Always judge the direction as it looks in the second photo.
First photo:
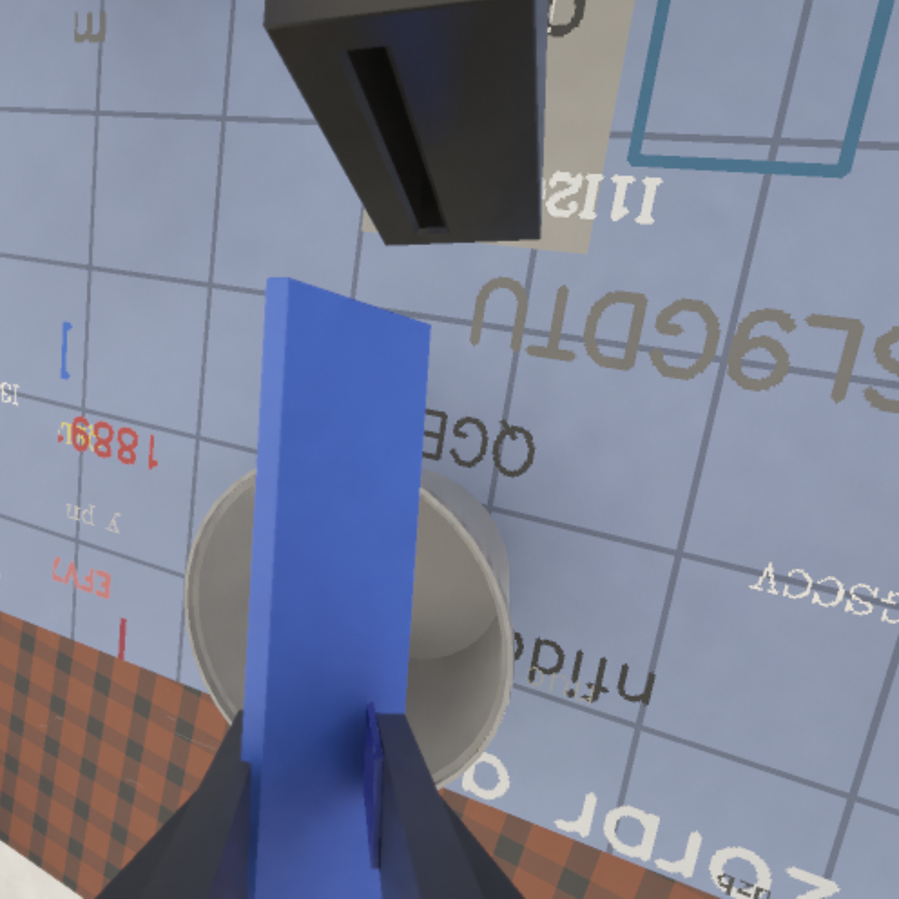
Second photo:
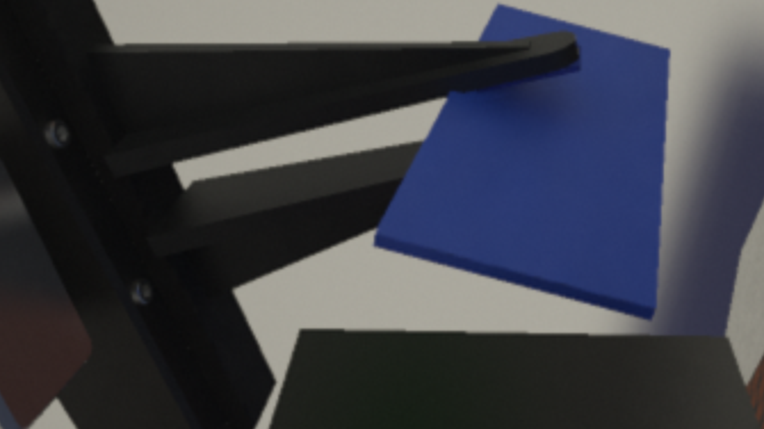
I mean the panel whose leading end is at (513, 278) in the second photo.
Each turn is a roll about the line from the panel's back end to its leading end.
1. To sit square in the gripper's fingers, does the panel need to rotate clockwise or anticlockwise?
anticlockwise
